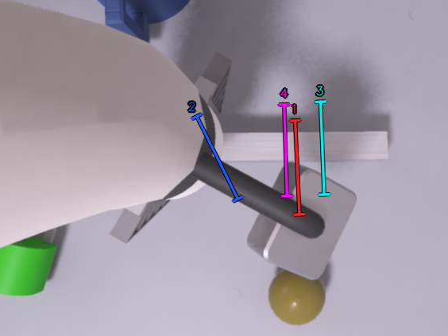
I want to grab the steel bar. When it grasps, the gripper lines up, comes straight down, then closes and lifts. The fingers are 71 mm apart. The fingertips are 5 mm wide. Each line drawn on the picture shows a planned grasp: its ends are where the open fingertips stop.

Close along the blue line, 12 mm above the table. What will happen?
It swings in the fingers, since they grip too far from its center of mass.
